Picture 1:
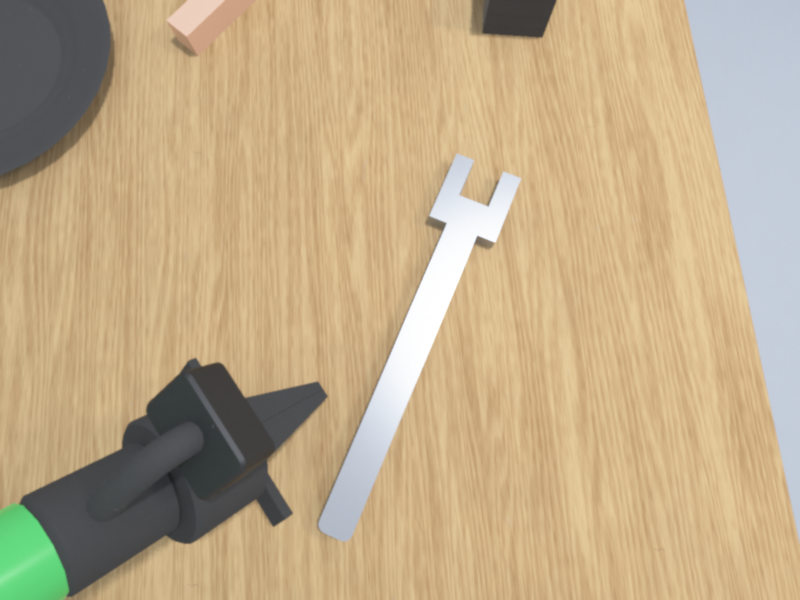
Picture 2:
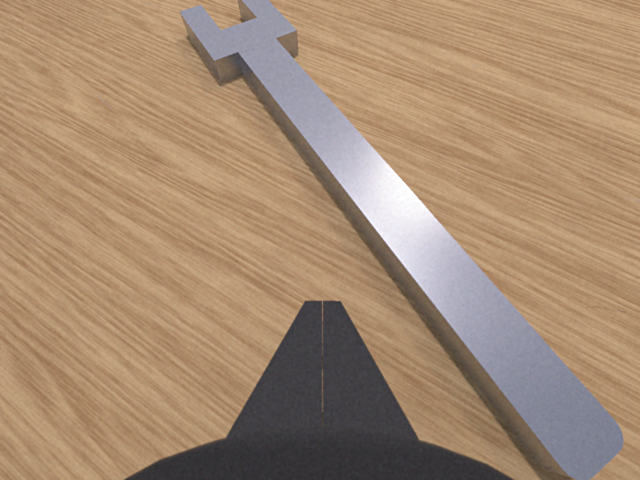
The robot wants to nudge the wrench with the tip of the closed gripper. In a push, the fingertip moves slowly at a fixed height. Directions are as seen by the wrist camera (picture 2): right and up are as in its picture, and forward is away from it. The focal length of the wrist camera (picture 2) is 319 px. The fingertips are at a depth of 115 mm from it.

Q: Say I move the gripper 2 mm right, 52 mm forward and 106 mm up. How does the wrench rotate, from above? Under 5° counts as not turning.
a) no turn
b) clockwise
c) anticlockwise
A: a
